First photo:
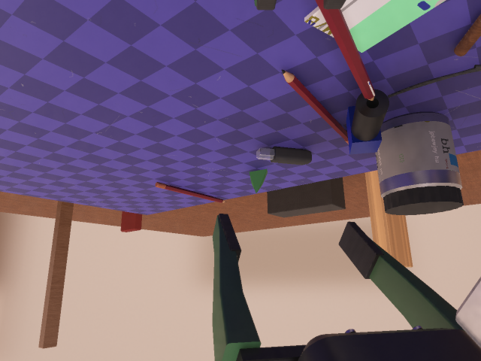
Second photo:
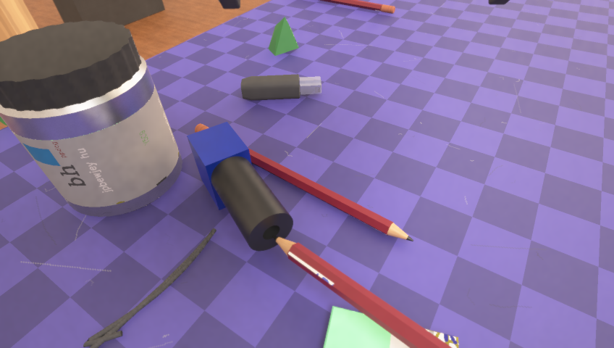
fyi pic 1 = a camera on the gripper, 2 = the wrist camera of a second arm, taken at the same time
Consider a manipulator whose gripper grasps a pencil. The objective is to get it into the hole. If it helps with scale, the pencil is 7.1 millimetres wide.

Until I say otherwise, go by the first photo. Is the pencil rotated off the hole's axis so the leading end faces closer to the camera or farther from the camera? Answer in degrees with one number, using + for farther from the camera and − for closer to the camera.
9
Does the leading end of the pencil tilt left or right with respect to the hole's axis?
right
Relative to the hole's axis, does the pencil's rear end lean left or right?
left
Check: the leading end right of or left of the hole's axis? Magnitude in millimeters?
0 mm
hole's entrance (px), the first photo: x=372, y=103
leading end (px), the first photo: x=372, y=100
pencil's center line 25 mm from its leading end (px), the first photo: x=365, y=84
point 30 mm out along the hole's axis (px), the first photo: x=379, y=77
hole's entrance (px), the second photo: x=271, y=232
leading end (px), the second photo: x=273, y=236
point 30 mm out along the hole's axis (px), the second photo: x=312, y=292
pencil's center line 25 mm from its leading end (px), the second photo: x=321, y=270
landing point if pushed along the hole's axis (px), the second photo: x=271, y=234
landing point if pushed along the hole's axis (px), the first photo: x=372, y=101
